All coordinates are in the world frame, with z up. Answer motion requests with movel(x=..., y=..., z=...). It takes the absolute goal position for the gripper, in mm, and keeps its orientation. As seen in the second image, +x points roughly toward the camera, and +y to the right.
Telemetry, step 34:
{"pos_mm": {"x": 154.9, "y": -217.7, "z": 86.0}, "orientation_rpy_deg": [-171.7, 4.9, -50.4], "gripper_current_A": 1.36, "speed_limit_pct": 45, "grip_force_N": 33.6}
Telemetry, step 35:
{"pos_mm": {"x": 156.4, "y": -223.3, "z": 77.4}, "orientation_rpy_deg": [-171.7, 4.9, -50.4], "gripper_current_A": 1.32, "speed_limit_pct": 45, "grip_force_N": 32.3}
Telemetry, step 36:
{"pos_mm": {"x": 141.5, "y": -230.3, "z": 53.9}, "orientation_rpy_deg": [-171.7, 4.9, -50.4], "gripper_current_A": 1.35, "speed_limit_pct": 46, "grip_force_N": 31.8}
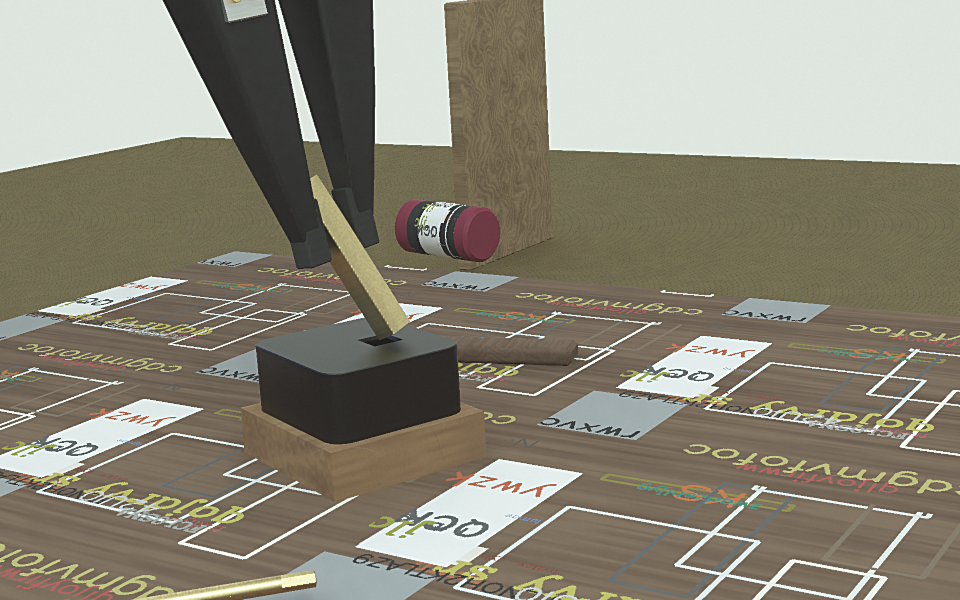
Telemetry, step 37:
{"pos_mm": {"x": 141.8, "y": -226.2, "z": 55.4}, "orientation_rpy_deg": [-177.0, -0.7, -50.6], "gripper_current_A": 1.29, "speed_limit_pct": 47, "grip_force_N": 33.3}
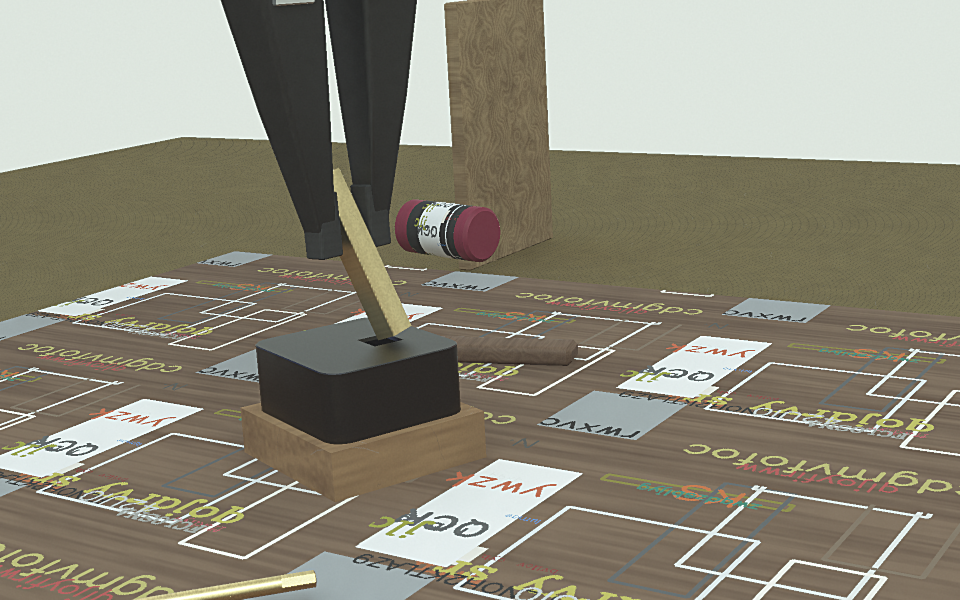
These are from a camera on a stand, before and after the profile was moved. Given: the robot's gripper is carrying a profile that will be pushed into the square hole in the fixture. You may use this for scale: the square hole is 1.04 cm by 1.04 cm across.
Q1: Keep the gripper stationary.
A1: movel(x=141.8, y=-226.2, z=55.4)
